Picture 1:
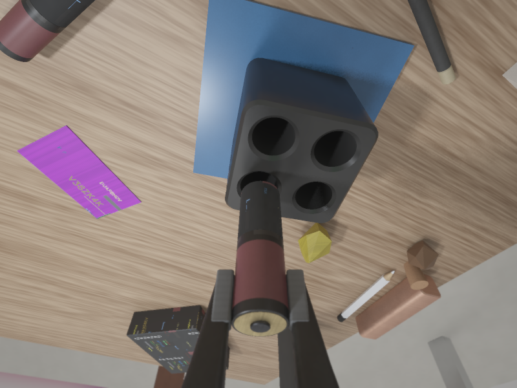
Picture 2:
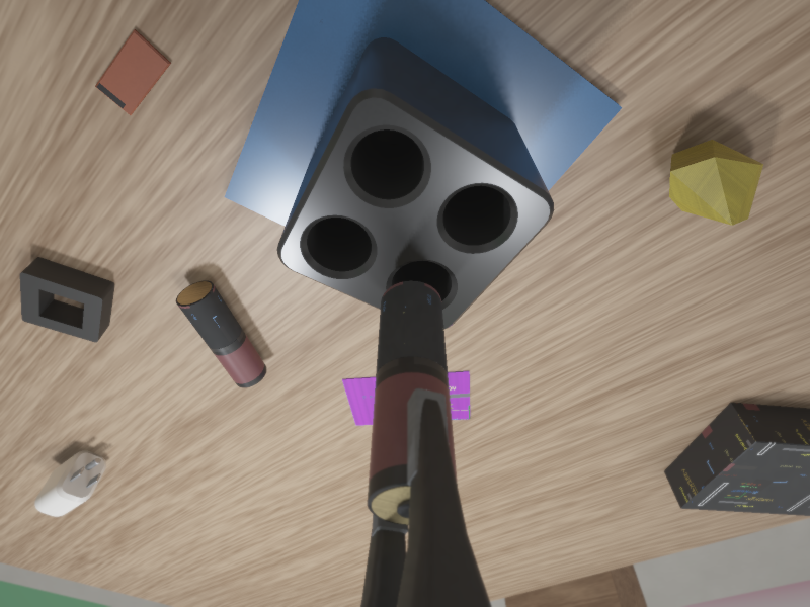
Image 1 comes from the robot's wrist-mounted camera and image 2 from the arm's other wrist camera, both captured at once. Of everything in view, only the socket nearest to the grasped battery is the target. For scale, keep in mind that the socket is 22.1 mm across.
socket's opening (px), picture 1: (259, 188)
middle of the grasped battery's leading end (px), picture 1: (260, 195)
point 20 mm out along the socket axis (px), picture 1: (259, 213)
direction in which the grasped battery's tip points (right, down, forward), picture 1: [0.00, -0.66, 0.75]
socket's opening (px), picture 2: (421, 288)
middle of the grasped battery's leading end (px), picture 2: (411, 304)
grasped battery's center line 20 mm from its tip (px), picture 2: (411, 346)
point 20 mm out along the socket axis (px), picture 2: (423, 326)
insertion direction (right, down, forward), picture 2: [0.00, -0.66, 0.75]
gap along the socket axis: 10.7 mm
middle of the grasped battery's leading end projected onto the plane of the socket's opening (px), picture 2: (411, 284)
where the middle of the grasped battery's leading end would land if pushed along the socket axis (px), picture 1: (260, 183)

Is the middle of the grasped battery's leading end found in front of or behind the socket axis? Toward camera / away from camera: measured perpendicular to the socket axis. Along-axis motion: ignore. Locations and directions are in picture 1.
in front

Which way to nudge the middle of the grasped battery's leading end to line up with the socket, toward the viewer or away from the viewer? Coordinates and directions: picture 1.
away
